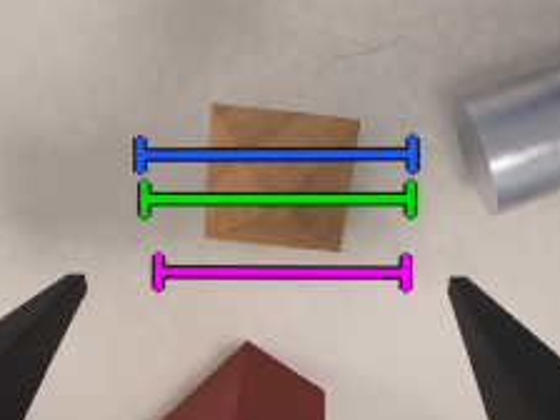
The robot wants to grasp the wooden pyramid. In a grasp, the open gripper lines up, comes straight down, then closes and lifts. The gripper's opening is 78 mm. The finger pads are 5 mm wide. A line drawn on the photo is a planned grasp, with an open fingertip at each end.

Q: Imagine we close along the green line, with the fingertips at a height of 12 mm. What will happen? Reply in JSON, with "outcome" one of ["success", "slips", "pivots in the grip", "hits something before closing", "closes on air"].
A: {"outcome": "slips"}
